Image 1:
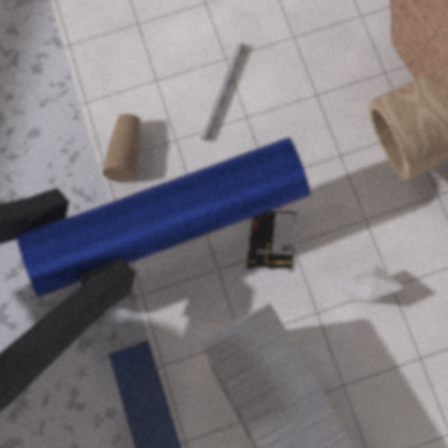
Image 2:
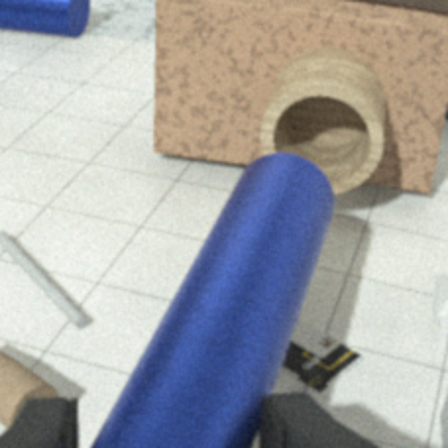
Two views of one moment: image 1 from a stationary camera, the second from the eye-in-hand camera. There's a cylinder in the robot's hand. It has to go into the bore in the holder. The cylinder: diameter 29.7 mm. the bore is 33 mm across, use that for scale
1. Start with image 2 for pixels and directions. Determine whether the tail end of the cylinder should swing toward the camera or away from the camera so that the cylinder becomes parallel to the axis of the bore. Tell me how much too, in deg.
away, 0.2°
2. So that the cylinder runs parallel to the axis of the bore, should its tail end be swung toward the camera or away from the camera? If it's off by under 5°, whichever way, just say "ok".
ok
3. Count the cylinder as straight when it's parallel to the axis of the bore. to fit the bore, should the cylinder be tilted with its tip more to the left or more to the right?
left
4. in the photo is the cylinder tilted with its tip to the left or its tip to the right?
right
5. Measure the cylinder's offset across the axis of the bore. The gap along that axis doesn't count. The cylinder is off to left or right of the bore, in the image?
Left
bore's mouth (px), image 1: (388,140)
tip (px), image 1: (299,166)
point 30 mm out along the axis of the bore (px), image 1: (331,167)
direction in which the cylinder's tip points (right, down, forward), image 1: [0.93, -0.33, 0.18]
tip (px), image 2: (285,198)
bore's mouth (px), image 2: (321,140)
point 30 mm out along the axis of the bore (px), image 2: (314,181)
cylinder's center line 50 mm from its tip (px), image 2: (245,289)
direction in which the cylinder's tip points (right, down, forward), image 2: [0.34, -0.59, 0.73]
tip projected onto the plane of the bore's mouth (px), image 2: (299,137)
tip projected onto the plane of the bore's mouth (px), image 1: (380,128)
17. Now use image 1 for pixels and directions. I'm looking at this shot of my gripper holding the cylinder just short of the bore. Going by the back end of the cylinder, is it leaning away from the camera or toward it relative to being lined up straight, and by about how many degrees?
Away from the camera, 1.7°
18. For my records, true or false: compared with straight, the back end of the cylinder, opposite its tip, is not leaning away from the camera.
False
